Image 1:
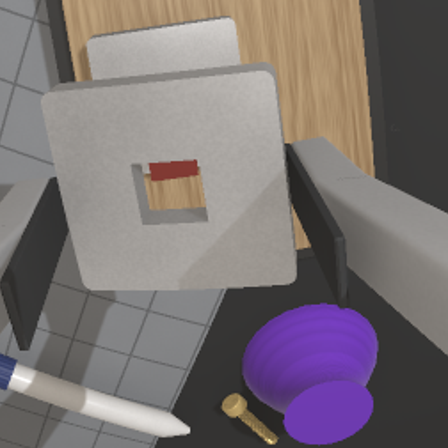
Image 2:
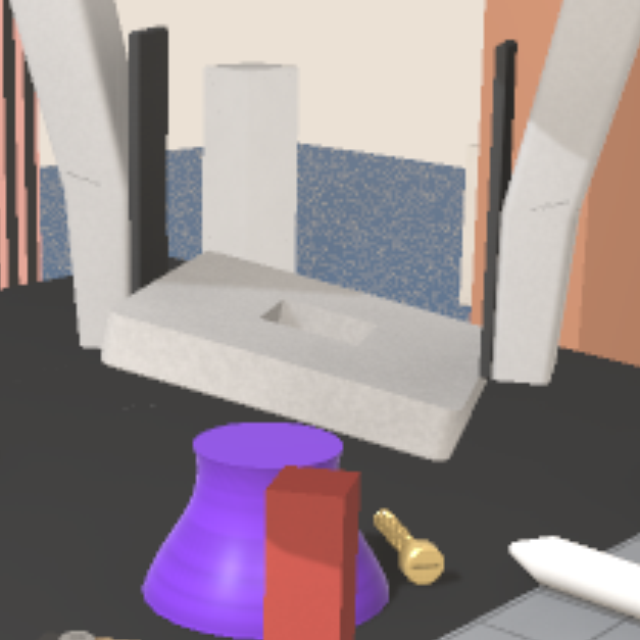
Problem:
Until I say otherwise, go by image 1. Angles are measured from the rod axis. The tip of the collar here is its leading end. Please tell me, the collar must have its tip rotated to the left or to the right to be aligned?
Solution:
To the left.
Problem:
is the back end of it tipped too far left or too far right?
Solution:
left
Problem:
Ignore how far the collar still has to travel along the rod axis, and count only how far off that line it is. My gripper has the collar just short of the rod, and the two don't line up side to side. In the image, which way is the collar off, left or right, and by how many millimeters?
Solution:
Right, 0.9 mm
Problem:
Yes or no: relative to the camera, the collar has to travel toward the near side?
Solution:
No
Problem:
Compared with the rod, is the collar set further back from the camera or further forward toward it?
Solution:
Further forward
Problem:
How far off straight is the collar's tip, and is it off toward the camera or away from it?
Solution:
3°, toward the camera
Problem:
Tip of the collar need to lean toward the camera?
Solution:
No
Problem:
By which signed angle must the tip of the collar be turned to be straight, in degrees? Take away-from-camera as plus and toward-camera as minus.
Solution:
+3°
